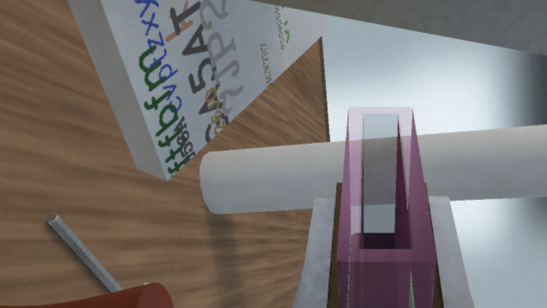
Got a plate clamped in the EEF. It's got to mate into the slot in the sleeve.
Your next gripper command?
Swing the plate's rear end 14° away from the viewer, pivoting on its leading end. Twist it 27° anticlockwise, as seen from its rear end. Move the plate 23.0 mm to the right and 8.5 mm toward the viewer. Then slide it straight in.
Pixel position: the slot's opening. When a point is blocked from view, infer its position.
x=382, y=167
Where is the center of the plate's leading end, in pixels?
x=243, y=92
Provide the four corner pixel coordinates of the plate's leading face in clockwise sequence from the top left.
x=137, y=170, x=300, y=26, x=325, y=33, x=167, y=182
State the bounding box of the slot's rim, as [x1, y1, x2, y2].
[360, 112, 411, 247]
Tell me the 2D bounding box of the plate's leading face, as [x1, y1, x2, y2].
[137, 26, 325, 182]
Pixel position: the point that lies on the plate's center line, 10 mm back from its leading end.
x=232, y=39
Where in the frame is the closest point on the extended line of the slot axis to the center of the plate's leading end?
x=383, y=106
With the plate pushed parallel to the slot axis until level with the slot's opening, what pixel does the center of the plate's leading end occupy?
x=251, y=151
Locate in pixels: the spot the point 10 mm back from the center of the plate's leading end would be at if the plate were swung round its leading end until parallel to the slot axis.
x=235, y=32
